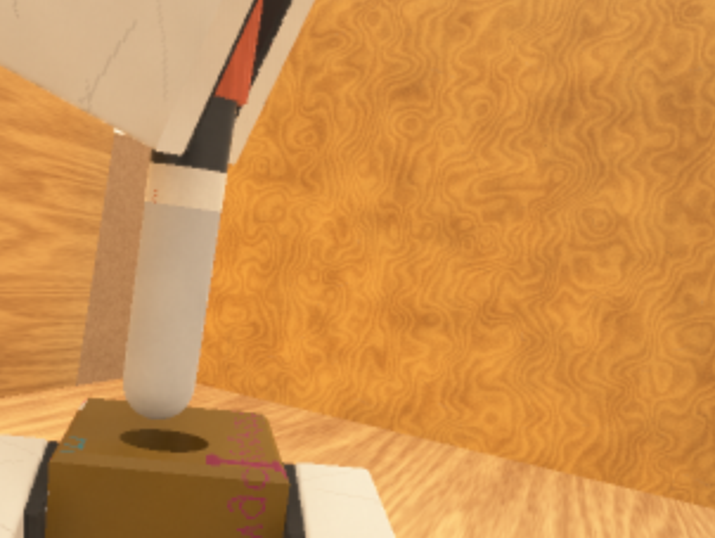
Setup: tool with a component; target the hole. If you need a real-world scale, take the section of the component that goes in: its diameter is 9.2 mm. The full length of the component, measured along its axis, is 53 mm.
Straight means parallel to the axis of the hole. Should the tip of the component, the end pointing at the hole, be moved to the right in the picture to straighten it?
Yes

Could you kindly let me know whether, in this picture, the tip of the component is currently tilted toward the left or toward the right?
The tip is tilted toward the left.

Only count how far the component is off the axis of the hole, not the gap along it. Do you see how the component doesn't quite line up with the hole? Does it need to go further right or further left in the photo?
It needs to go further right.

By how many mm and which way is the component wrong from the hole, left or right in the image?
1.6 mm left

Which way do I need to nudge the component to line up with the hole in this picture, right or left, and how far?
Right, 1.6 mm
